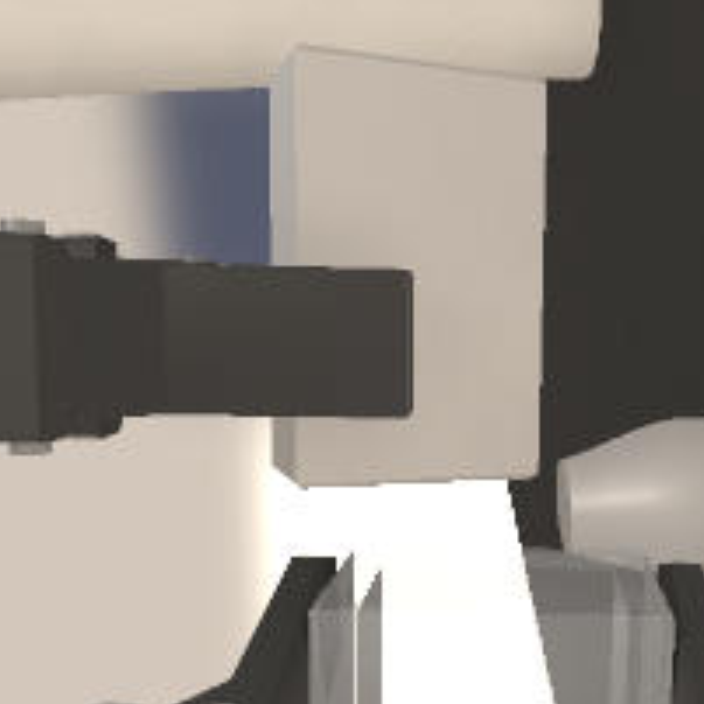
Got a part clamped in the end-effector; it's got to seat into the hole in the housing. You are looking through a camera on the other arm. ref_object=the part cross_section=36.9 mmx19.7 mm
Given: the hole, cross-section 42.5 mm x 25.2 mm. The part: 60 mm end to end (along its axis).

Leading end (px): (404, 475)
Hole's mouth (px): (496, 576)
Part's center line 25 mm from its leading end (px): (405, 313)
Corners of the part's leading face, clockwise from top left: (279, 471), (487, 463), (530, 478), (301, 489)
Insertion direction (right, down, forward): [-0.02, 0.99, 0.15]
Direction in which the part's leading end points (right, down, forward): [-0.02, 0.99, 0.10]
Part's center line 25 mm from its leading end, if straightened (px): (404, 313)
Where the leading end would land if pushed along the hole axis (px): (403, 593)

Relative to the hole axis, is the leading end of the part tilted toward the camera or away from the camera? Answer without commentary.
Toward

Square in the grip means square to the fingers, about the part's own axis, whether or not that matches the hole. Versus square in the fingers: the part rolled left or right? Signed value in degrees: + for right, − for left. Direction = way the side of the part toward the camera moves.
24

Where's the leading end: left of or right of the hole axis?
Left

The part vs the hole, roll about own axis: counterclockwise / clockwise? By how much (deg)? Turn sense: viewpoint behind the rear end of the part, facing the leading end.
Counterclockwise, 24°

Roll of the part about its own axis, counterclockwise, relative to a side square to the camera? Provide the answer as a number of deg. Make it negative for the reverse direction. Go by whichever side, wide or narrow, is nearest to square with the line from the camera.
17

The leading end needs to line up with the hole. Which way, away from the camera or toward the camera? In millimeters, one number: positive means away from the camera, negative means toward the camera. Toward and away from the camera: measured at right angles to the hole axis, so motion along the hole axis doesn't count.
9.1

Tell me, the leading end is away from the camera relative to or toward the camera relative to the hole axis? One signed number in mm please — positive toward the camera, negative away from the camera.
9.1
